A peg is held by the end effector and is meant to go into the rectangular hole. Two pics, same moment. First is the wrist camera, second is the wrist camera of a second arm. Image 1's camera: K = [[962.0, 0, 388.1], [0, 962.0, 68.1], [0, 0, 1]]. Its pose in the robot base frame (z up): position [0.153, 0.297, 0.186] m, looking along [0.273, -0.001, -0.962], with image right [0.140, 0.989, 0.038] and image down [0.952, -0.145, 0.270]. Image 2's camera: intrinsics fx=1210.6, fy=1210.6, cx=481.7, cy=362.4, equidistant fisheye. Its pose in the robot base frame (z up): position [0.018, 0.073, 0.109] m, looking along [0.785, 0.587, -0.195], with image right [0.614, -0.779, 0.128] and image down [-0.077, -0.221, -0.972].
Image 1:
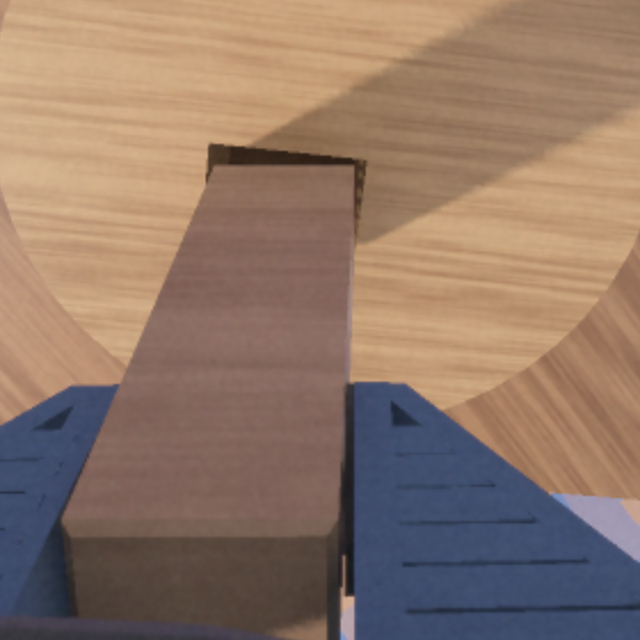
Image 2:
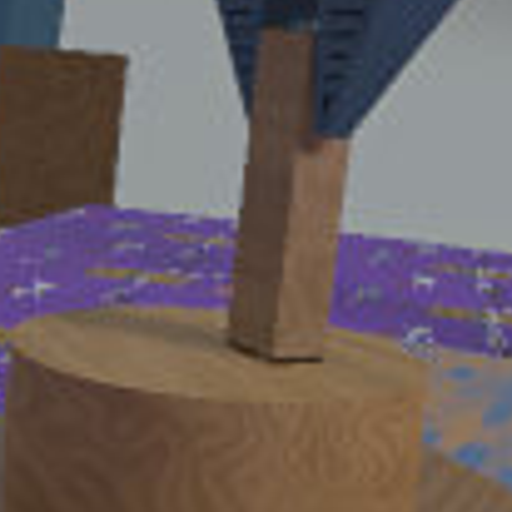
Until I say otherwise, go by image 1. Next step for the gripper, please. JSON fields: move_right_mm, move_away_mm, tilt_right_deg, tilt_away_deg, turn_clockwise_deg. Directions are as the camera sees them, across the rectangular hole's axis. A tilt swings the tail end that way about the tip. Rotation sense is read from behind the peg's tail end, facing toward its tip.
{"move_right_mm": -0.6, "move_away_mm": -0.3, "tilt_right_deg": 1, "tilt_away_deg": 0, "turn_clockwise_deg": 7}
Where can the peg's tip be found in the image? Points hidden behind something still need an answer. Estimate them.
[285, 208]
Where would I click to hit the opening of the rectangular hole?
[282, 204]
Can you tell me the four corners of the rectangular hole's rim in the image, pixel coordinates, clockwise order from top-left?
[208, 142], [367, 159], [353, 264], [199, 249]
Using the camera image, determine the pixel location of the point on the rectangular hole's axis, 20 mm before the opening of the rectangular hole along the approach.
[272, 266]
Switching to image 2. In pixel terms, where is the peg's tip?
[274, 350]
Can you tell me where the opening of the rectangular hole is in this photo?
[273, 352]
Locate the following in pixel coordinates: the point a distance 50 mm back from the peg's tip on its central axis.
[298, 140]
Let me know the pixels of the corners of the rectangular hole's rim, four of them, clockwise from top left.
[220, 341], [283, 341], [330, 363], [263, 364]
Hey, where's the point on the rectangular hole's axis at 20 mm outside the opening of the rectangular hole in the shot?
[282, 268]
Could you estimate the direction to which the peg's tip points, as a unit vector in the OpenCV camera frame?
[-0.14, 0.97, 0.21]
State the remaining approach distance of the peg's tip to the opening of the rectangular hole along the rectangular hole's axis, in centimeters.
0.04 cm
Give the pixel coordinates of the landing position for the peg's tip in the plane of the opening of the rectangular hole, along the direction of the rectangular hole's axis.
[274, 351]
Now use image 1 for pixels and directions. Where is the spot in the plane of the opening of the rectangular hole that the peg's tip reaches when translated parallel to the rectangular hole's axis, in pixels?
[286, 207]
